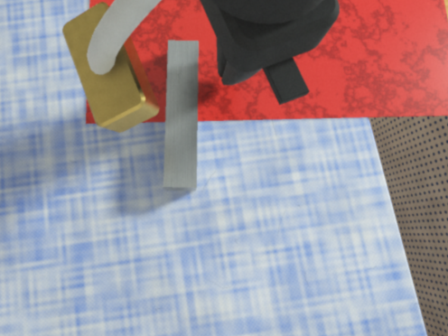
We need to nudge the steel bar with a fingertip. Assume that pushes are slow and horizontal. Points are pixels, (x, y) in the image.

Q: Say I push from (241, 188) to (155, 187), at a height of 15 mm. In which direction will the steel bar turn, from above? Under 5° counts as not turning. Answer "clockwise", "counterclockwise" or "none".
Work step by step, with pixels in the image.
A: In the image, it goes mostly left.
The center of mass is at (181, 114).
The push's line passes below the center of mass.
Pushing left, below the center of mass, turns it clockwise.
Answer: clockwise
